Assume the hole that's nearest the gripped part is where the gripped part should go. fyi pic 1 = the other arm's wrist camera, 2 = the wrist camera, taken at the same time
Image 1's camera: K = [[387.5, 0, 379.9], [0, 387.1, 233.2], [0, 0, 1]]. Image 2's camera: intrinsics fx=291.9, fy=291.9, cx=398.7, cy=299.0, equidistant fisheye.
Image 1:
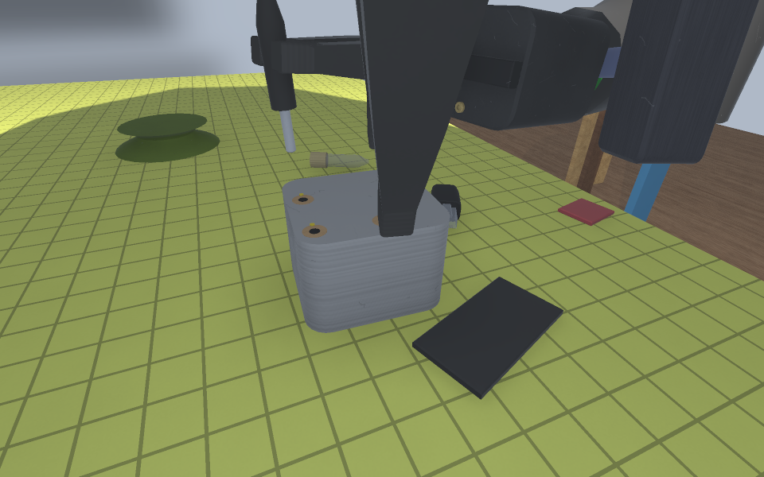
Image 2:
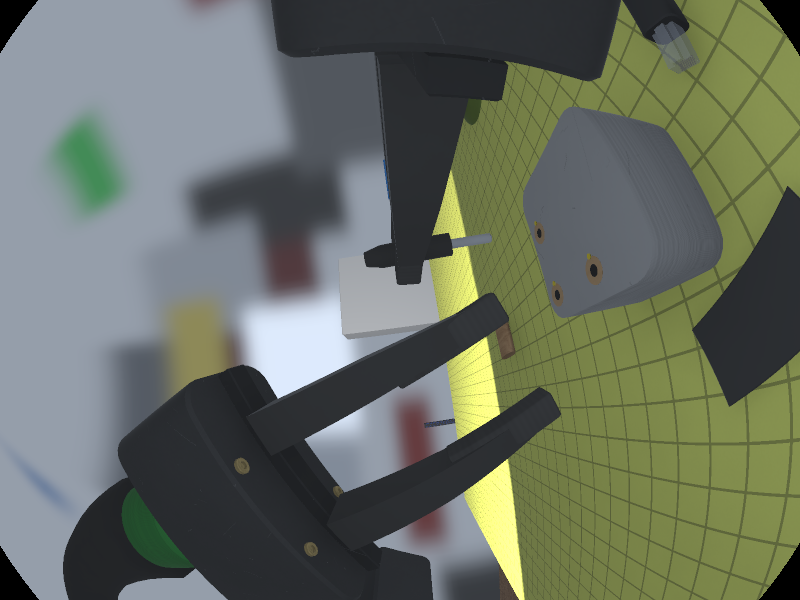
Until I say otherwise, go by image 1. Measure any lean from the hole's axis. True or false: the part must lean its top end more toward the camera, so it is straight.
False
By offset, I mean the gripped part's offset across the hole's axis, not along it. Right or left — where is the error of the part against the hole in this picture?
Left
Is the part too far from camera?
Yes
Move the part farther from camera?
No
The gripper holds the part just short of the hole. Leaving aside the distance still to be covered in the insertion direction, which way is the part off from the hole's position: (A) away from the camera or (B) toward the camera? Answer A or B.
A
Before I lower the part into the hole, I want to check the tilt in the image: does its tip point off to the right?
Yes
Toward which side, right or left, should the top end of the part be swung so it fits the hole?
right
